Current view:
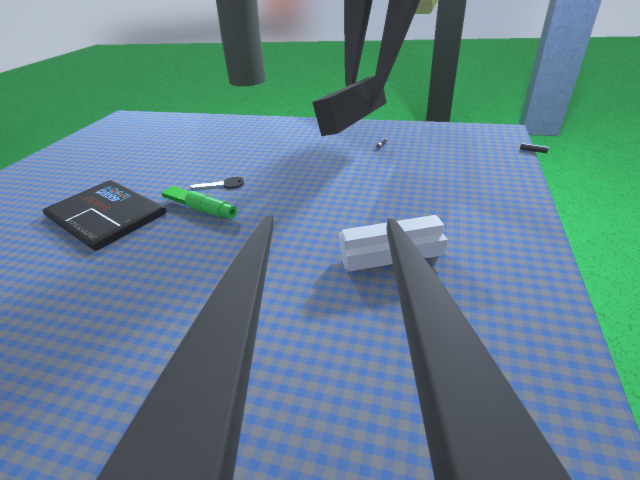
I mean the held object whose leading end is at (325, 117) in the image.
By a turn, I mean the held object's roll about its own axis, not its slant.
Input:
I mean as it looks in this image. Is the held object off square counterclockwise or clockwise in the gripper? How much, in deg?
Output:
counterclockwise, 16°

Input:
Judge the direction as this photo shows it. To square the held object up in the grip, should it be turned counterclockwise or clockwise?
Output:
clockwise

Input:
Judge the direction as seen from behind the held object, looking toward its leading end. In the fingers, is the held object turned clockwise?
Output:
yes

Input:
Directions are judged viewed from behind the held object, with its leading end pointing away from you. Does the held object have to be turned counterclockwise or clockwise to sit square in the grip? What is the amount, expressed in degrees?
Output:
counterclockwise, 16°

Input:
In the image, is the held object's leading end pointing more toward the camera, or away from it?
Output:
toward
